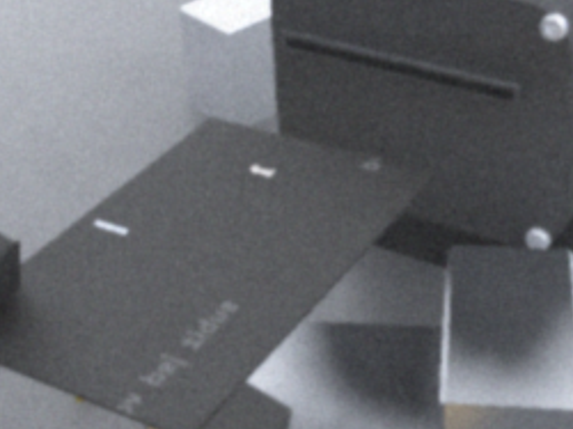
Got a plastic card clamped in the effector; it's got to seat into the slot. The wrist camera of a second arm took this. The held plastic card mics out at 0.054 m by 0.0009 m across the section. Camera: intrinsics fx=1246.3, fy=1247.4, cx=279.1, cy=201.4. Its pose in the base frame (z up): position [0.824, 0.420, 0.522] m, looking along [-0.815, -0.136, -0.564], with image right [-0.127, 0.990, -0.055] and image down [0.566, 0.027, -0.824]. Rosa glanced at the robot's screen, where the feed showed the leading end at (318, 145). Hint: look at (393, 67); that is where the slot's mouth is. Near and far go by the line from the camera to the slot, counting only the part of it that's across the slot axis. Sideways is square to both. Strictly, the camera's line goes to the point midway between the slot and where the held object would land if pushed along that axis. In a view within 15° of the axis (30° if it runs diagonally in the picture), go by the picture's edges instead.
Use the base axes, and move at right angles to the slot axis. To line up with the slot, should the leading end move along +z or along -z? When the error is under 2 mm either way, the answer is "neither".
+z
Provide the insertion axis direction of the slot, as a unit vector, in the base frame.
[-0.90, 0.43, 0.00]
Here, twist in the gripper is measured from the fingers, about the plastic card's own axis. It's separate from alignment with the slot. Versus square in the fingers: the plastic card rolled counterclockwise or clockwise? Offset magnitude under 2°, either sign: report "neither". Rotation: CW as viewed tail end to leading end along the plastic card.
Counterclockwise
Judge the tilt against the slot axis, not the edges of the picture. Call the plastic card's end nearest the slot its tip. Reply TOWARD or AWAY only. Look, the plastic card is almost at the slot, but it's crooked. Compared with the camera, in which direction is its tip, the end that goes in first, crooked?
AWAY
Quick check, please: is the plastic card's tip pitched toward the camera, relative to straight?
No
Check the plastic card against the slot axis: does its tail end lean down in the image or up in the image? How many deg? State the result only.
0°
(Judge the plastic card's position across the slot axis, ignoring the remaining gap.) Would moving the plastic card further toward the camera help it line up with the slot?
Yes
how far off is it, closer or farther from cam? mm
farther, 9 mm
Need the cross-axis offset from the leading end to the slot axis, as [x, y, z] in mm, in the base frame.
[2.1, 4.5, 8.0]
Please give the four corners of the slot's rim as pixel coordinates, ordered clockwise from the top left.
(285, 36), (513, 91), (512, 101), (286, 46)
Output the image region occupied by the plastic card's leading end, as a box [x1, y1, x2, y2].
[216, 117, 429, 175]
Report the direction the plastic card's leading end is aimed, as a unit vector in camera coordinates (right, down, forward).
[0.52, -0.48, 0.71]
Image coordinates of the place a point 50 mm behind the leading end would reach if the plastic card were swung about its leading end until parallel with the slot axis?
(176, 274)
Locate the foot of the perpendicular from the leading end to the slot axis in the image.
(337, 118)
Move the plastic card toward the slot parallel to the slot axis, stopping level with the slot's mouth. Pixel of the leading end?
(374, 94)
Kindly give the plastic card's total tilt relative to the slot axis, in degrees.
2°
